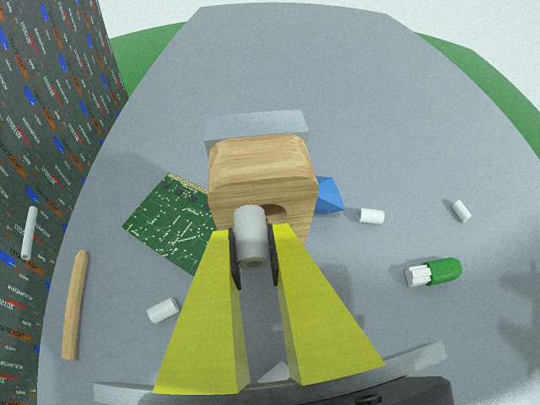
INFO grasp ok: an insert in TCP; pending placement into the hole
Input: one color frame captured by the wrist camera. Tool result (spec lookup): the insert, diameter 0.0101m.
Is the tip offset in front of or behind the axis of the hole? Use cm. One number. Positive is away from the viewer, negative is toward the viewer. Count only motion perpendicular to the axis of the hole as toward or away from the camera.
-0.28
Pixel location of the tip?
(249, 213)
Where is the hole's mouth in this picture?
(266, 215)
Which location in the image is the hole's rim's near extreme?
(266, 204)
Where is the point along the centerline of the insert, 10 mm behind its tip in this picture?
(252, 241)
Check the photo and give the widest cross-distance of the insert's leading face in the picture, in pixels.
31
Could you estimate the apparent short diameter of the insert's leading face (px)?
17
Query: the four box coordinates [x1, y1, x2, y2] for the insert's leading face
[233, 204, 264, 222]
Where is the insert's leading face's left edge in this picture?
(233, 215)
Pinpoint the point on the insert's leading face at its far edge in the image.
(250, 221)
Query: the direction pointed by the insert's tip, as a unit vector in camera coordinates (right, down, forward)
[-0.14, -0.82, 0.56]
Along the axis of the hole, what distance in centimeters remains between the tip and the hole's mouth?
0.01 cm
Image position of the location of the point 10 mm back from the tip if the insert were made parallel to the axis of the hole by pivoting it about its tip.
(252, 241)
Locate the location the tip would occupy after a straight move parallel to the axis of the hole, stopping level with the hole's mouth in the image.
(249, 213)
